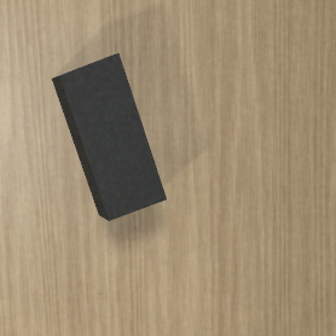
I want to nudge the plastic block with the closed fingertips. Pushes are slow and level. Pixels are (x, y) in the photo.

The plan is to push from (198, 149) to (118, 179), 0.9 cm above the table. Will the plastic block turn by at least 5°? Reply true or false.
true
